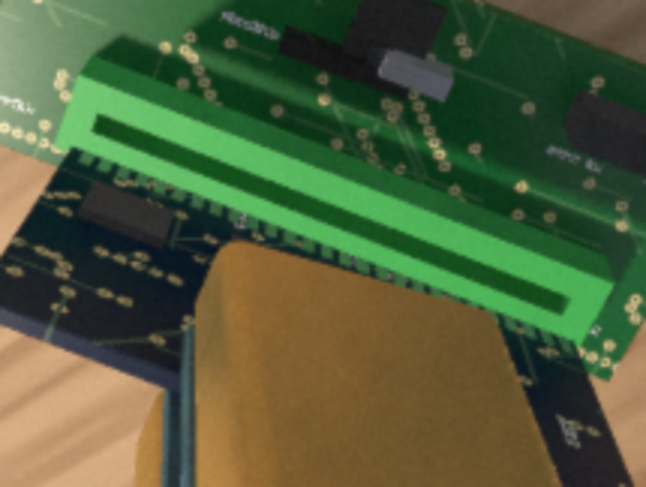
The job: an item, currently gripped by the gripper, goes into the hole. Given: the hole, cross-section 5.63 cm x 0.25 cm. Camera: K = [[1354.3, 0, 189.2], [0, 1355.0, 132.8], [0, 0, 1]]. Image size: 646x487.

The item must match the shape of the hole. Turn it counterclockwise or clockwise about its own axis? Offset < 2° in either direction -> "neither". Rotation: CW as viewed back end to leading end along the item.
neither

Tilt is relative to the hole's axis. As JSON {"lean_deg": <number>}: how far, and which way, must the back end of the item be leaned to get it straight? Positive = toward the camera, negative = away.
{"lean_deg": -5.7}

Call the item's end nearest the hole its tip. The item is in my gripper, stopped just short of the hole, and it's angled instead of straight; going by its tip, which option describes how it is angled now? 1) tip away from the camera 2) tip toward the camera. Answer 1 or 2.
1

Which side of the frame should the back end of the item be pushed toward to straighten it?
Left

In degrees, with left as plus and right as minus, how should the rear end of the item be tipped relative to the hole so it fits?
+1.9°

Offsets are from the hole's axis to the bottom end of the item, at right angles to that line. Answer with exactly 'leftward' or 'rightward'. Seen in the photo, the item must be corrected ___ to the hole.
rightward

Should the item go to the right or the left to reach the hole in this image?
The right

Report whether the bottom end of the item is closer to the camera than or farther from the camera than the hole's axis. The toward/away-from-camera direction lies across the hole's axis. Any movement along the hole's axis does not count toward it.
Closer

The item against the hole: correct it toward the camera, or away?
away

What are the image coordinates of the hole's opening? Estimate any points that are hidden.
(330, 214)

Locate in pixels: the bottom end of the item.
(320, 249)

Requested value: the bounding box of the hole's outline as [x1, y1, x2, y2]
[90, 112, 572, 316]

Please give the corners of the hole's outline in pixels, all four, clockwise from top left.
(97, 112), (572, 298), (562, 316), (90, 132)

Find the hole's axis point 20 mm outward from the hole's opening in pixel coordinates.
(322, 300)

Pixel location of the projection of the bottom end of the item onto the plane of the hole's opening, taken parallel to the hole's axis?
(325, 205)
